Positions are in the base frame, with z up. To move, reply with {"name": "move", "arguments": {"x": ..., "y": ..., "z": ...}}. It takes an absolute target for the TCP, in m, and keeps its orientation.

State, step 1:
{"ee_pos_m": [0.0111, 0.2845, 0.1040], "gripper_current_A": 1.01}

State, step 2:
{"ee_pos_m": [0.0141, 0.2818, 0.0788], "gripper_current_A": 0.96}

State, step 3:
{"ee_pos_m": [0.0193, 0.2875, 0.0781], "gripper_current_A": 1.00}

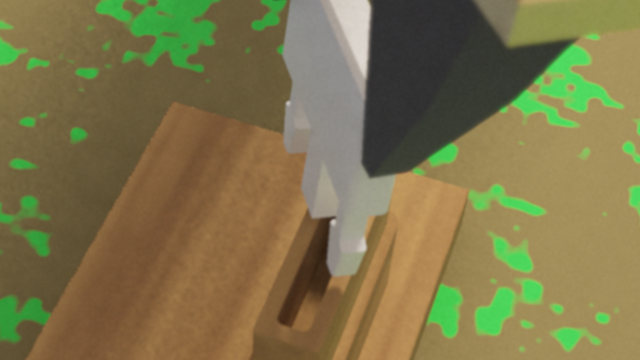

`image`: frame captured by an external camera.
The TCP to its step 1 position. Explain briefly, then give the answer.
Now at [0.0193, 0.2875, 0.0781]
Move by [-0.0082, -0.0030, 0.0259]
x: 0.0193 - 0.0082 = 0.0111
y: 0.2875 - 0.0030 = 0.2845
z: 0.0781 + 0.0259 = 0.1040
So: {"name": "move", "arguments": {"x": 0.0111, "y": 0.2845, "z": 0.1040}}
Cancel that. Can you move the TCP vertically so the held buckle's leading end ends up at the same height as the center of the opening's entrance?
{"name": "move", "arguments": {"x": 0.0193, "y": 0.2875, "z": 0.0762}}
